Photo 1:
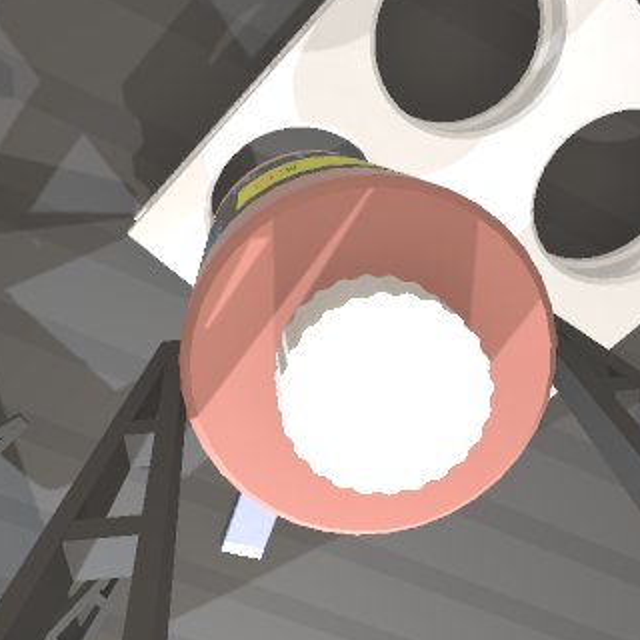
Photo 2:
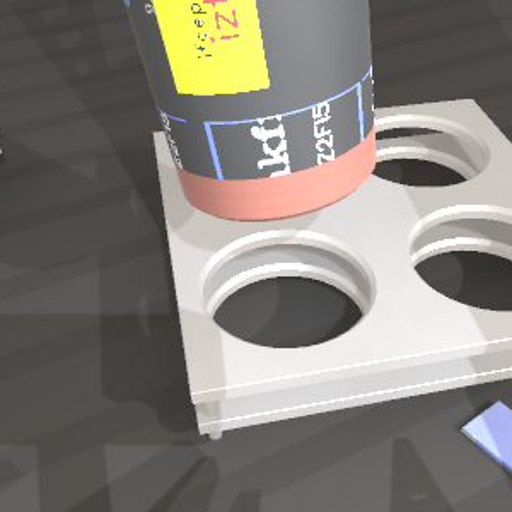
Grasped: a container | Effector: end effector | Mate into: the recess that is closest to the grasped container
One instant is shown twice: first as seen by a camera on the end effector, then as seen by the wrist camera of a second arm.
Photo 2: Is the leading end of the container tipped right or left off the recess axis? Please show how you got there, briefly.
Leading end at (279, 174)
30 mm back along its center line: (262, 77)
If it were straight, that would be at (276, 80)
The difference has a component of 13.8 px left
At about 3.33 px/mm, that's 13.8 / 3.33 = 4.1 mm
Its tail end leans asin(4.1 / 30) = 8° that way, so its leading end points right
Final answer: right
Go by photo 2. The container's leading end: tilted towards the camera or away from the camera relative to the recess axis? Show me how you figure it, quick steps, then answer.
If it were straight, the container would be seen about 60° from end-on
It's seen about 66° from end-on
Its tail end leans 66 - 60 = 6° away from the camera, so its leading end points towards the camera
Final answer: towards
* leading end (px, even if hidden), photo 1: (311, 255)
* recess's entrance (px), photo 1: (298, 216)
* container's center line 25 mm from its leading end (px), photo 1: (321, 273)
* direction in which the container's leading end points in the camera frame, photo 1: [-0.02, -0.18, 0.98]
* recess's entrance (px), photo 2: (287, 283)
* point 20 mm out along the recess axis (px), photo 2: (286, 241)
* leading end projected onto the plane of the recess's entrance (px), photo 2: (282, 281)
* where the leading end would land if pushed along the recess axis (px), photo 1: (298, 211)
